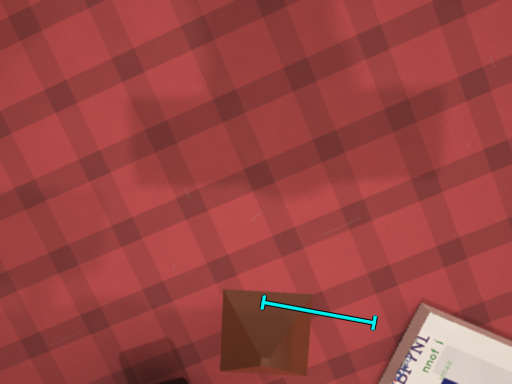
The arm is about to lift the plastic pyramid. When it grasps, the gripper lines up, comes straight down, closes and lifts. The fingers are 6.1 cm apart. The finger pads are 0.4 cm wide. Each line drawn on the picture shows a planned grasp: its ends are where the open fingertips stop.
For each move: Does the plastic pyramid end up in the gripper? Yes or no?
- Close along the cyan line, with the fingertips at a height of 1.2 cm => No
